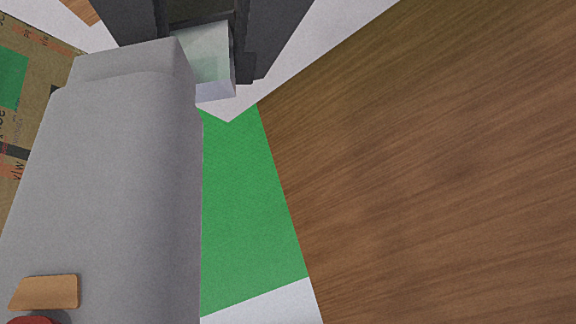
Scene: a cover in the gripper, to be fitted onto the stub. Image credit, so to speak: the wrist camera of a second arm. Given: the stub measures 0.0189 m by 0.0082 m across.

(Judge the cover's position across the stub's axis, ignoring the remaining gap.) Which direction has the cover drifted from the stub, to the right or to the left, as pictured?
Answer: It has drifted to the left.
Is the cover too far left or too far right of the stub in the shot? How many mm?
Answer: Left, 17.6 mm
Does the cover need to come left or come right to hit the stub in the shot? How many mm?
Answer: Right, 17.6 mm
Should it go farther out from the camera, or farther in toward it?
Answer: Farther out from the camera, 8.3 mm.
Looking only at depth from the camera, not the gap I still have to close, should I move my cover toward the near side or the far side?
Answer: Toward the far side.
